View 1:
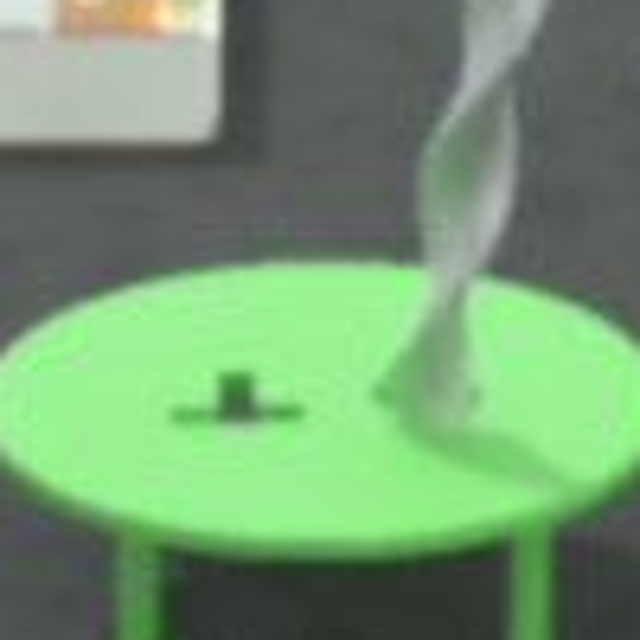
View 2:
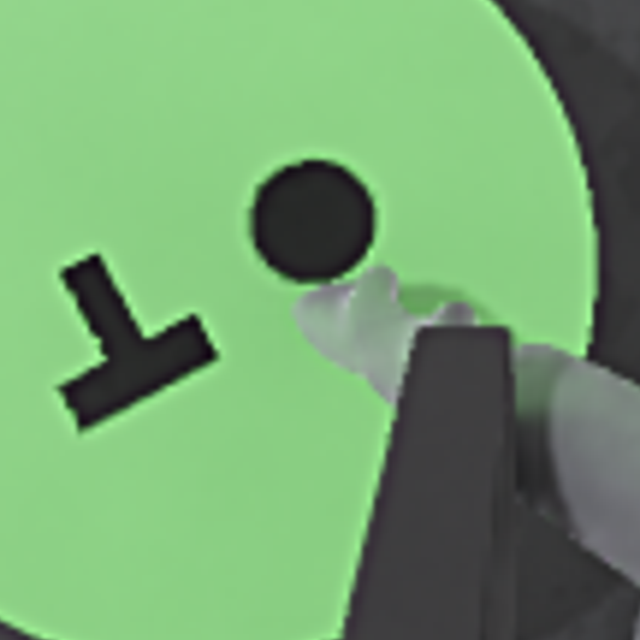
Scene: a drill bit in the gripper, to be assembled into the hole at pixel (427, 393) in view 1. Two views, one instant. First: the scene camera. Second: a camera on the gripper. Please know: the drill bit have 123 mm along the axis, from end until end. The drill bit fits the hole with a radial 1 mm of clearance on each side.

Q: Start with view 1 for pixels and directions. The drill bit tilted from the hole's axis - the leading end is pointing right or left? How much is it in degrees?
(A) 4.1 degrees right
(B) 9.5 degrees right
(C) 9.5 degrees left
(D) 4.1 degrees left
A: C
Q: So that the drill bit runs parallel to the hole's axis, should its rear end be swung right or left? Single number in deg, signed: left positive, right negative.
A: 9.5
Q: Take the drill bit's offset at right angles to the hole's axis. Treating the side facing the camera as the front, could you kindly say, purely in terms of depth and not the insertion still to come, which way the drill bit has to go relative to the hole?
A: Toward the back
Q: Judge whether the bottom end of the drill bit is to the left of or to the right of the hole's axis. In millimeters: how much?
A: left, 1 mm
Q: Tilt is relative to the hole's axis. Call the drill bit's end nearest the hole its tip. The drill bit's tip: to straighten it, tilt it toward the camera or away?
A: Toward, by 3.0°.
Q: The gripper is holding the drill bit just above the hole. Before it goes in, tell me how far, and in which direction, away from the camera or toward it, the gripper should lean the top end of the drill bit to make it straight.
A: 3.0 degrees, away from the camera
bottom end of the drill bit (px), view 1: (422, 413)
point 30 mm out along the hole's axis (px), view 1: (428, 176)
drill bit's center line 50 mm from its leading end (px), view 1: (489, 55)
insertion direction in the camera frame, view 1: [-0.03, 0.90, 0.44]
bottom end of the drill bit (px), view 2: (344, 304)
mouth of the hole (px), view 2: (314, 223)
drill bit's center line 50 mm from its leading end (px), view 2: (468, 378)
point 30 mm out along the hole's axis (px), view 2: (325, 261)
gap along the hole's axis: 1 mm
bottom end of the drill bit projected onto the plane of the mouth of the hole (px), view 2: (344, 302)
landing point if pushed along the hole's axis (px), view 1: (422, 423)
